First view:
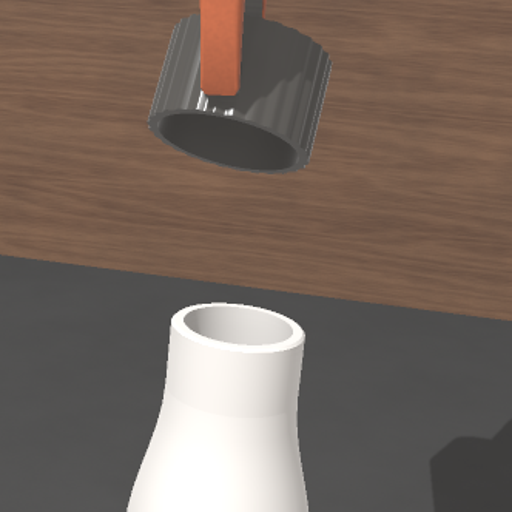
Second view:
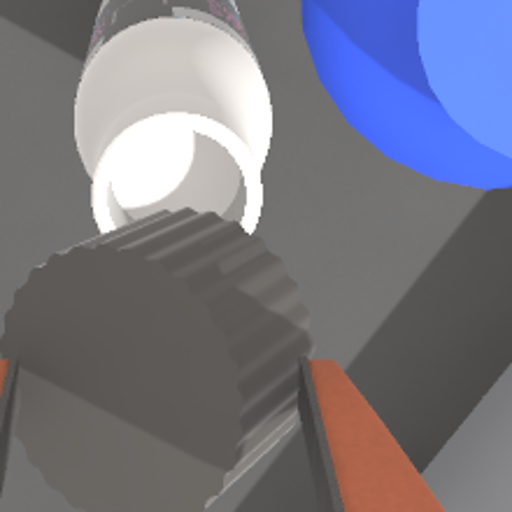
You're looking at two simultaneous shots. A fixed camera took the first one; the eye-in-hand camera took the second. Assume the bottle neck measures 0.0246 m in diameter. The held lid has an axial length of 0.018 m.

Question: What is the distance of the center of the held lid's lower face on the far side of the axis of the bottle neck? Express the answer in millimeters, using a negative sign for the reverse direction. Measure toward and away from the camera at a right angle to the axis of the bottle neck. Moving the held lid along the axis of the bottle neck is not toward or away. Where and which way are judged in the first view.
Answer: -1
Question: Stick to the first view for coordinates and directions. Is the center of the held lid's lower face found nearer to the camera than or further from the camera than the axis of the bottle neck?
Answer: nearer
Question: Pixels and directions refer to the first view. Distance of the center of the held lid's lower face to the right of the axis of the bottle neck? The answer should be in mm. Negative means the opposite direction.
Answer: -5
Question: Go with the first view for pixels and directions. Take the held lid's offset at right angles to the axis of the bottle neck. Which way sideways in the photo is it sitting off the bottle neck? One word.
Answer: left
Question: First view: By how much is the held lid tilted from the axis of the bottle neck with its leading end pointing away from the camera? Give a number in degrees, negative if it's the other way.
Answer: -29
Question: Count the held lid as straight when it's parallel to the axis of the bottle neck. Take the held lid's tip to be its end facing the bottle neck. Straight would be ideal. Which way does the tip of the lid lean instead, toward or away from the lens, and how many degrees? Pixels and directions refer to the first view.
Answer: Toward the lens, 29°
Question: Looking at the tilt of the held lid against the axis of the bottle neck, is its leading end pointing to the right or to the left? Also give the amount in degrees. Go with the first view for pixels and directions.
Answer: left, 8 deg
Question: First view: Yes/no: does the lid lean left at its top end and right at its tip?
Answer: no
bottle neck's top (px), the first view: (238, 324)
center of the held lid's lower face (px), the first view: (227, 143)
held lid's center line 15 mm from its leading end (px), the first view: (247, 67)
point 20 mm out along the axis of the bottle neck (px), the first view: (248, 220)
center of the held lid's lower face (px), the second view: (196, 334)
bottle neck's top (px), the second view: (176, 196)
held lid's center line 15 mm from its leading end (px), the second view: (130, 376)
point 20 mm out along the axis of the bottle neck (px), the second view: (179, 248)
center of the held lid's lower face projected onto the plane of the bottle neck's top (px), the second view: (188, 230)
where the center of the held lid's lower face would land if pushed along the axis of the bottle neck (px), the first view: (209, 323)
